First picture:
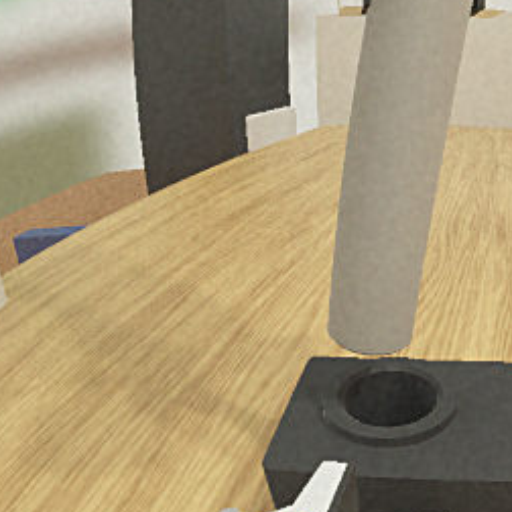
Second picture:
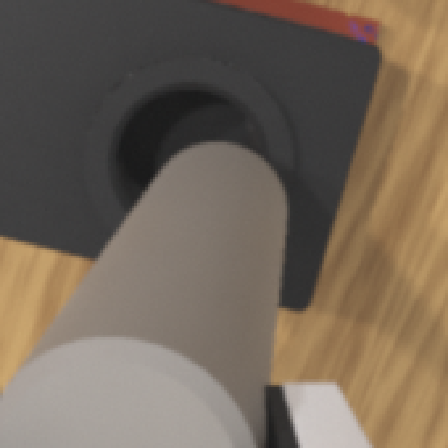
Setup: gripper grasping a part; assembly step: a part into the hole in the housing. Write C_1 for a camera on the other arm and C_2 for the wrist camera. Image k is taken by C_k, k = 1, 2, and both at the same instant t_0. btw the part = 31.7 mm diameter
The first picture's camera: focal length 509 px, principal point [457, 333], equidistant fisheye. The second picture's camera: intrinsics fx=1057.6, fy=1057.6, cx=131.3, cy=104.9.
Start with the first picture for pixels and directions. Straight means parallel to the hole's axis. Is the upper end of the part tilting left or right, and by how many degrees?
Right, 9 degrees

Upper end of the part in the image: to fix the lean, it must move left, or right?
left

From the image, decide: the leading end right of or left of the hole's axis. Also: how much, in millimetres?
left, 6 mm

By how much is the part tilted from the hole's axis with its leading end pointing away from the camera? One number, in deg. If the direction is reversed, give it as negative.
-1

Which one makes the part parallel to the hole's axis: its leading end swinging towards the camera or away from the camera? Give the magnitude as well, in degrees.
away, 1°

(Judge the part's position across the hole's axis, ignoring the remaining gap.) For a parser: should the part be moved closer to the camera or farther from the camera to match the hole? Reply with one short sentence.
It should be moved closer to the camera.

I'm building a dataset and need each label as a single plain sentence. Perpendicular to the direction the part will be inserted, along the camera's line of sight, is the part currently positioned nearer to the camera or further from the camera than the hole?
It is positioned further from the camera.
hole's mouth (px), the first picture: [389, 393]
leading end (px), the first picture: [369, 336]
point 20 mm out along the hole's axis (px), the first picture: [387, 348]
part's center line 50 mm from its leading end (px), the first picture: [386, 204]
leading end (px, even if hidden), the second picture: [218, 207]
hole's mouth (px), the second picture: [188, 162]
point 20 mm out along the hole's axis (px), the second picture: [193, 178]
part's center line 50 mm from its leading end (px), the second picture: [195, 268]
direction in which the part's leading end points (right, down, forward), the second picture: [0.17, -0.13, 0.98]
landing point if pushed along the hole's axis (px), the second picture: [211, 188]
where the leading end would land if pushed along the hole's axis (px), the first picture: [372, 384]

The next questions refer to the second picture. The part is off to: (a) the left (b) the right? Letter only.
b

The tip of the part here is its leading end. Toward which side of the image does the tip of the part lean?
Right

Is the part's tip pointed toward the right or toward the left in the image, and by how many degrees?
Toward the right, 9°
